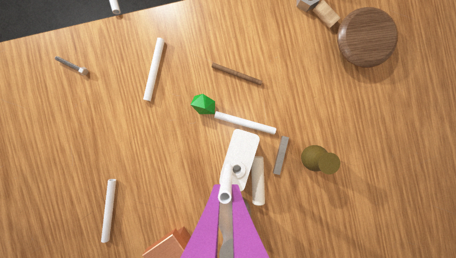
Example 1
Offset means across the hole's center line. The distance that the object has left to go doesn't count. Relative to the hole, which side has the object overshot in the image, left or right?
Left
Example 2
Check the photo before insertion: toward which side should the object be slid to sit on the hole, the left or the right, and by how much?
The right, 10.0 mm
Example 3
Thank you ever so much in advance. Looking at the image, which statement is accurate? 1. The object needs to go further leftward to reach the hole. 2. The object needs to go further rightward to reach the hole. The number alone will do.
2
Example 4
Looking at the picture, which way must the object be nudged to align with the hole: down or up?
Down
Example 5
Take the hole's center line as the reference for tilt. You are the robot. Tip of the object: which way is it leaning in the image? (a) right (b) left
a
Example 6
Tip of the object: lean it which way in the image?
Left
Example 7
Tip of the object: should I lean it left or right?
Left.
